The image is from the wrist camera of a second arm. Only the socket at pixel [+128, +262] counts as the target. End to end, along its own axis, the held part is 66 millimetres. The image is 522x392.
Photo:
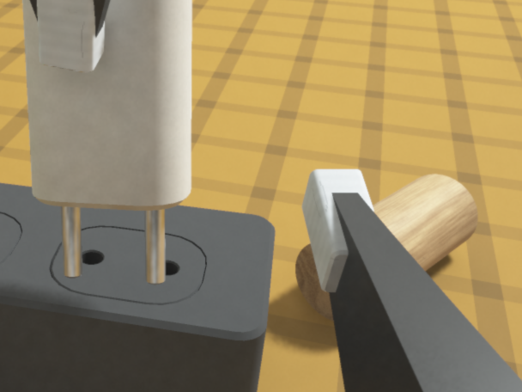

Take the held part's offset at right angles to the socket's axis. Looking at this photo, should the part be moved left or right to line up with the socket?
It should be moved right.
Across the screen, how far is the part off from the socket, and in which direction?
4 mm to the left
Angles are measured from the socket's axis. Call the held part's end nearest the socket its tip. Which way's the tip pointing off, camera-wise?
Toward the camera.
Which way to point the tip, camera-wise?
Away from the camera.
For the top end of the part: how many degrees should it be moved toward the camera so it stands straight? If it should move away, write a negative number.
+16.2°
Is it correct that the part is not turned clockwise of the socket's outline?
No
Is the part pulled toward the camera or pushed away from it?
pulled
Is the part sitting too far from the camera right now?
No
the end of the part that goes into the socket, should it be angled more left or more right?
left
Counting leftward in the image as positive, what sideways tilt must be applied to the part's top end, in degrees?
-2.0°
